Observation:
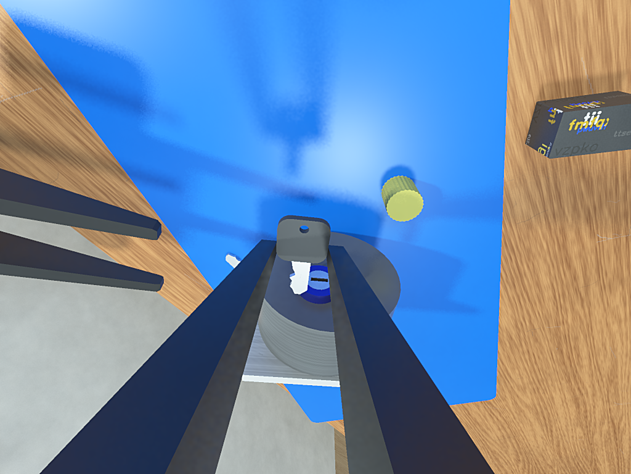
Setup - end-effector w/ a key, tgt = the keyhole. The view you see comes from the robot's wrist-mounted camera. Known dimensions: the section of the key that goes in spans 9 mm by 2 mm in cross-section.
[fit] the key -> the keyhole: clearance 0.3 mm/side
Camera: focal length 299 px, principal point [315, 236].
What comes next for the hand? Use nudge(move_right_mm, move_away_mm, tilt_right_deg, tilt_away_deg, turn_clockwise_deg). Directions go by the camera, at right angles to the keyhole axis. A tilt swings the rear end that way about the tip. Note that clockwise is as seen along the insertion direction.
nudge(10.7, 17.5, -1, 0, 0)
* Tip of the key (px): [297, 292]
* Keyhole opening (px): [319, 279]
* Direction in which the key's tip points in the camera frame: [-0.11, 0.81, 0.58]
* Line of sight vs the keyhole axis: 46 degrees
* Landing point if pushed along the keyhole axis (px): [296, 301]
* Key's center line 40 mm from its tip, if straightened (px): [302, 225]
